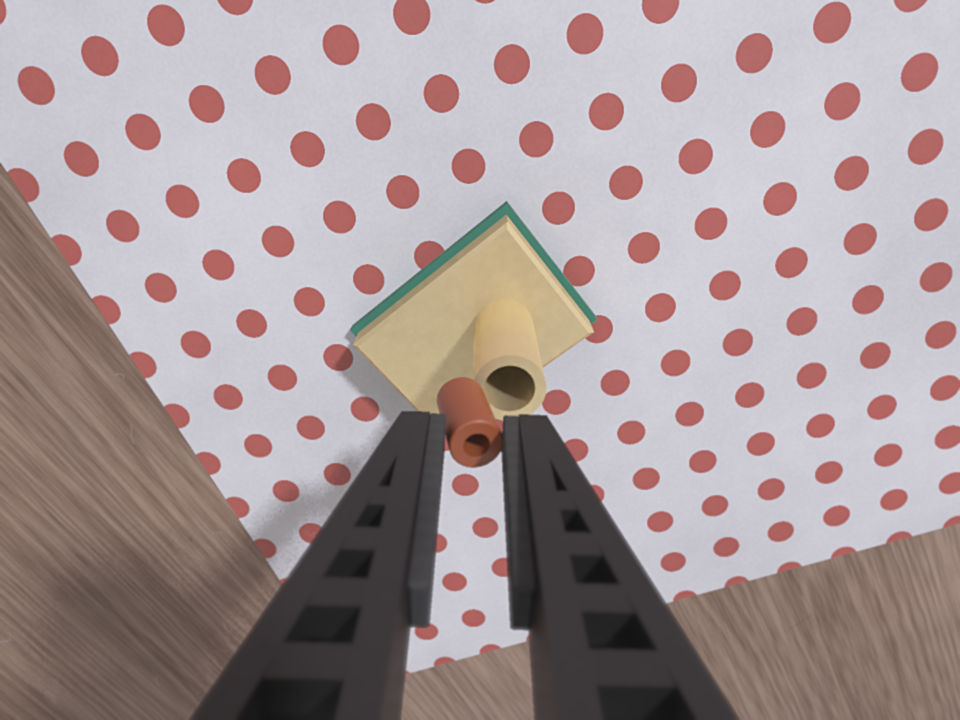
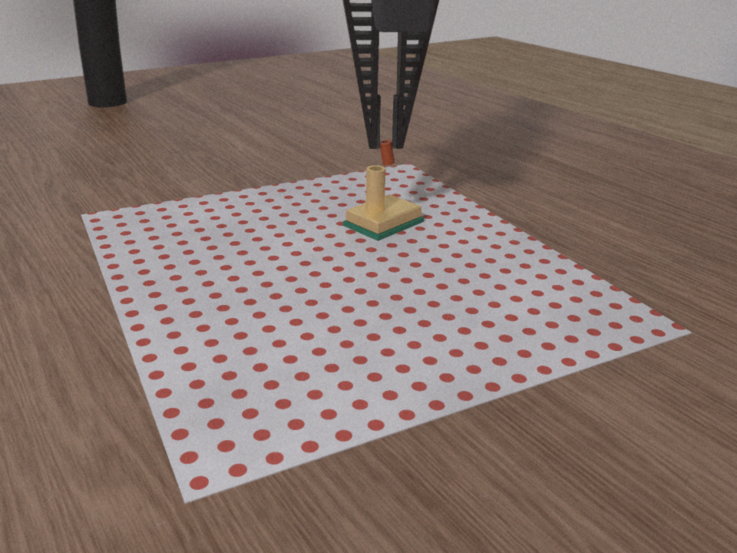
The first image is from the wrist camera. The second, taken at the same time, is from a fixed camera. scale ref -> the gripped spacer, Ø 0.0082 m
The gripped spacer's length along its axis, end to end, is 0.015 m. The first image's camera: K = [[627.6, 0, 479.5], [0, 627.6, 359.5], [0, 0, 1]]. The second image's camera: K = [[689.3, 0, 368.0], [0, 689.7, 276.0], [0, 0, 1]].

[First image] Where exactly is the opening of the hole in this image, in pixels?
(509, 388)

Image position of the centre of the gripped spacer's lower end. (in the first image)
(460, 398)

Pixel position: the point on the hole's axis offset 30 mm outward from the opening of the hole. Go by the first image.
(519, 493)

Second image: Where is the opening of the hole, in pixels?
(376, 168)

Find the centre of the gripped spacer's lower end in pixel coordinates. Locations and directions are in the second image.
(388, 163)

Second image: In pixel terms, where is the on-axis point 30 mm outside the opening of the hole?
(377, 124)

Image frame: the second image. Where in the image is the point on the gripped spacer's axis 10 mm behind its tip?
(386, 149)

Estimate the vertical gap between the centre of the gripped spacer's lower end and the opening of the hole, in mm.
3.5

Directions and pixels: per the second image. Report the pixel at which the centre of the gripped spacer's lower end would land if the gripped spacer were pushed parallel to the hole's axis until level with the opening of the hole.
(388, 168)

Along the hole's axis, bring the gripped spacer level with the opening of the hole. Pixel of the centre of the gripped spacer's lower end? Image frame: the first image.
(461, 389)

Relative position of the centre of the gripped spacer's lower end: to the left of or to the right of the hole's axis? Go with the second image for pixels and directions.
right

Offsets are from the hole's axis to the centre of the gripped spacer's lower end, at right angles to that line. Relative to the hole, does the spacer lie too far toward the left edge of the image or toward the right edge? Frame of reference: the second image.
It lies too far toward the right edge.

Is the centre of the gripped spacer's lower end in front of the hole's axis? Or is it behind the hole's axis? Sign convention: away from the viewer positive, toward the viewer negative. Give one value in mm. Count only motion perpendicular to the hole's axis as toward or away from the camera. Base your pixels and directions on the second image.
1.3

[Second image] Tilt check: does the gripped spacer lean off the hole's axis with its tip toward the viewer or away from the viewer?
away

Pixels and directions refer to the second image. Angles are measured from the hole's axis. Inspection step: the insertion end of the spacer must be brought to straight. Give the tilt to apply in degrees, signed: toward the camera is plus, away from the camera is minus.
2°

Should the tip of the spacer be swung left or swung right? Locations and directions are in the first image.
It should be swung right.

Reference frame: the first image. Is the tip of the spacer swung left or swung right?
It's swung left.

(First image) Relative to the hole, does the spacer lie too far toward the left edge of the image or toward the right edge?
It lies too far toward the left edge.

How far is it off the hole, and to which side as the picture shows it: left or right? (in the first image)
8.4 mm to the left
